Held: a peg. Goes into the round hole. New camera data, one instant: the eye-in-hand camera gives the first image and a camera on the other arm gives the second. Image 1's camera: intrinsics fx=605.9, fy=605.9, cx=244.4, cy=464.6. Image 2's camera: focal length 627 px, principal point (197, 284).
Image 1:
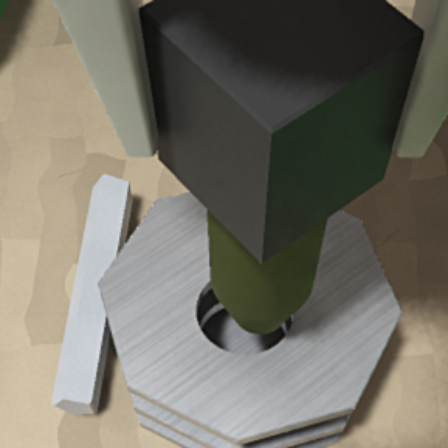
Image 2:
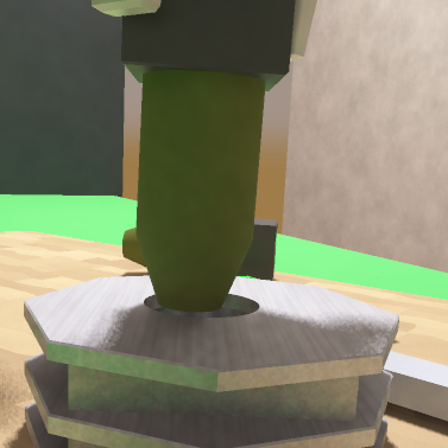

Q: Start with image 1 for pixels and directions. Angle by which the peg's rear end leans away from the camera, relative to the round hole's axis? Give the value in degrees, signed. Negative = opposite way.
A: 1
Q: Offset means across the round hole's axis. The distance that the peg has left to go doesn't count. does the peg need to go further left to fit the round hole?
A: yes
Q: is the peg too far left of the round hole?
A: no
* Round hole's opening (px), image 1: (244, 310)
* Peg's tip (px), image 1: (259, 311)
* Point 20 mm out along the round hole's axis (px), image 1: (247, 265)
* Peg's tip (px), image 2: (190, 304)
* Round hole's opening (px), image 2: (201, 303)
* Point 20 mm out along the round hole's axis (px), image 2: (205, 216)
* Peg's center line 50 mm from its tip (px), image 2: (204, 72)
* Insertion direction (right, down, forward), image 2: [-0.04, 0.98, 0.20]
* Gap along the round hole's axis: 0.3 mm
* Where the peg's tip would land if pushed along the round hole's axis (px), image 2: (189, 305)
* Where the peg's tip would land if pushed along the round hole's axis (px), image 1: (259, 311)
